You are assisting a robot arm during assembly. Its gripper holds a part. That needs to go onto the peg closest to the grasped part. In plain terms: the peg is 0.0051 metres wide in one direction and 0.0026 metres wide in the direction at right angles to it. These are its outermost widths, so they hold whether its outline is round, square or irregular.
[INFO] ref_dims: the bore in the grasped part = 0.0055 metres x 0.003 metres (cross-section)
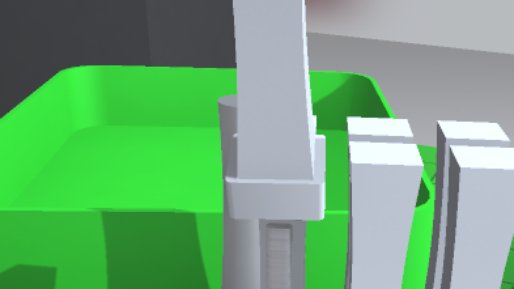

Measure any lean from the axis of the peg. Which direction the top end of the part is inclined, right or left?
It is inclined to the left.

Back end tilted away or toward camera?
toward

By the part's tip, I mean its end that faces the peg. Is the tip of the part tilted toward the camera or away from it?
away

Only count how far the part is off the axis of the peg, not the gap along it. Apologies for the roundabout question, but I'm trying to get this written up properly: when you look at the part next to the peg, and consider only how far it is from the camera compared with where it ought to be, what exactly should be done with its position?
Move it farther from the camera

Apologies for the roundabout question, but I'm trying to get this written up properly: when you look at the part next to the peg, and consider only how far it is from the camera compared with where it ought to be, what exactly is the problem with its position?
It's too close to the camera
